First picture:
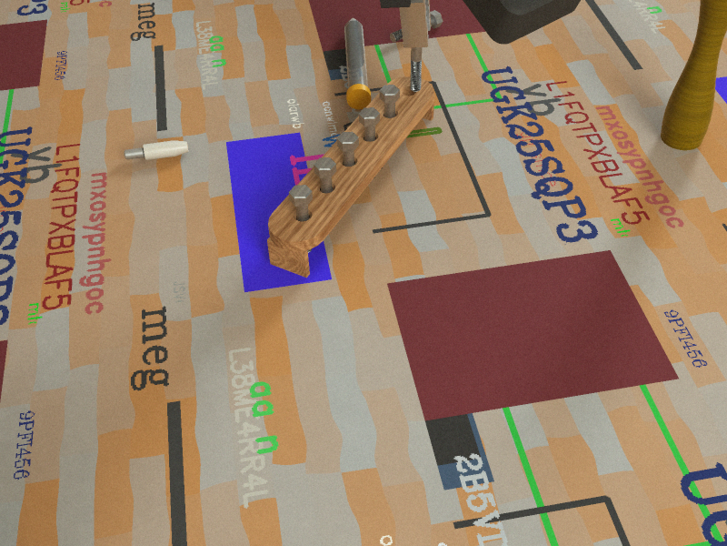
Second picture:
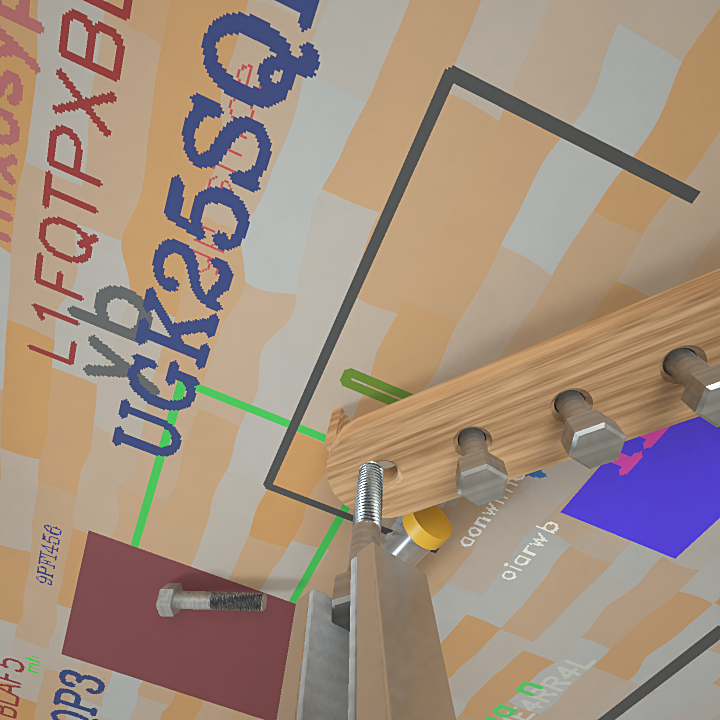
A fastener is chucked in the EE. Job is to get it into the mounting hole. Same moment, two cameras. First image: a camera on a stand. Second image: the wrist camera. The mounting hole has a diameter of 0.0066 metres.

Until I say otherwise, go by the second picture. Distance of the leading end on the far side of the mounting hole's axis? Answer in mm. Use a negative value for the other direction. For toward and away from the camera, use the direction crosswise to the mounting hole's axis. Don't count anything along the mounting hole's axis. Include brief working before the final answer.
The second picture: leading end at (371, 470), mounting hole at (384, 474)
The first picture: leading end at (415, 88), mounting hole at (408, 91)
Let g be the gap along the axis, d the offset away from the second picture's camera, and s the offset to the right in the second picture
s ≈ -3.2 mm
In the second picture it looks -0.8 mm out along the axis: 0.64 g + 0.77 d + 0.02 s = -0.8
In the first picture it looks 3.9 mm across the axis (right is positive): -0.56 d - 0.83 s = 3.9
Solving: g = 1.5 mm, d = -2.2 mm
So: -2.2
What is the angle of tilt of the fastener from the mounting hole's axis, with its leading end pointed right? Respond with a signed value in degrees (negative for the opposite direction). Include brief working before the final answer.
Leading end at (371, 470)
20 mm back along its center line: (366, 534)
If it were straight, that would be at (365, 535)
The difference has a component of 0.3 px right
At about 5.02 px/mm, that's 0.3 / 5.02 = 0.1 mm
Its rear end leans asin(0.1 / 20) = 0° that way
So: 0
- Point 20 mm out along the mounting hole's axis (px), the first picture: (408, 59)
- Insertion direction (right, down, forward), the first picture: [0.03, 0.70, 0.72]
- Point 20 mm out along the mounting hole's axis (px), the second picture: (381, 539)
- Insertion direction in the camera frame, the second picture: [0.08, -0.44, 0.90]
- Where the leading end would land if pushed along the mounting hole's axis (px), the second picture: (371, 466)
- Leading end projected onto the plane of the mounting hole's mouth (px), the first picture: (415, 91)
